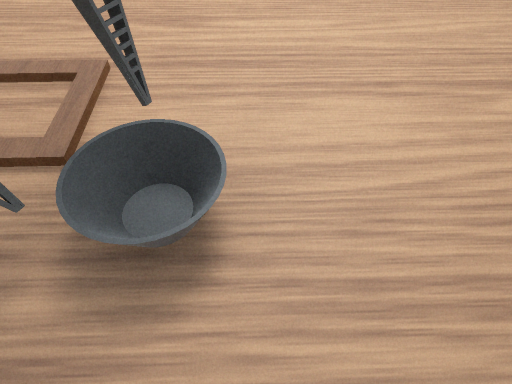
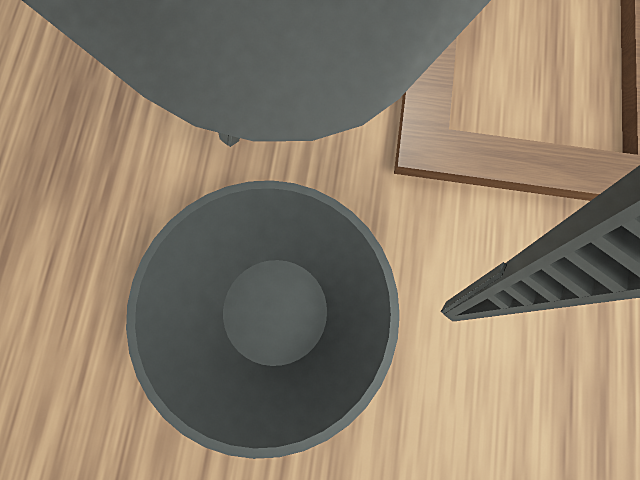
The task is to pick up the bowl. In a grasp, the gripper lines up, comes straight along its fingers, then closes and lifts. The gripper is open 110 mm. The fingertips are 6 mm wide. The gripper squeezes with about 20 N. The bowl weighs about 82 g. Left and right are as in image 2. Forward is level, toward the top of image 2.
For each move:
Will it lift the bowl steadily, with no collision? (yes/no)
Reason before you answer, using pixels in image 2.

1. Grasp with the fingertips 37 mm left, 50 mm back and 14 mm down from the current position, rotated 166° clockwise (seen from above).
Open fingertips: (134, 289) and (366, 401)
Their height above the table: 32 mm
Way in: clear.
The fingers overlap it by 17 mm from their tips.
Width at the pads: 97 mm
Once gripped, the pads press on it about 20° from head-on.
Weight: about 82 g
Center of mass: (271, 310)
The pads can hold that.
Answer: yes
